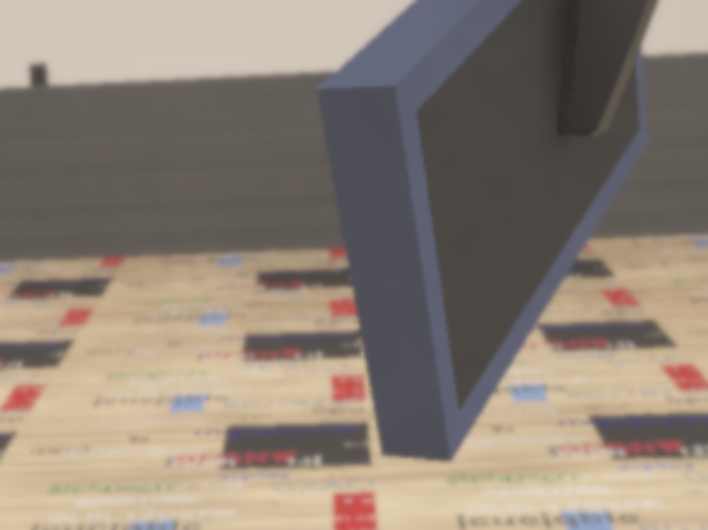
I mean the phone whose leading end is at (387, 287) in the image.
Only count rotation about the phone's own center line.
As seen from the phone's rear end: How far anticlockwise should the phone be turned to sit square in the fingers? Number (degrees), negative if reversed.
4
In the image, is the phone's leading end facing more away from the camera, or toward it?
toward
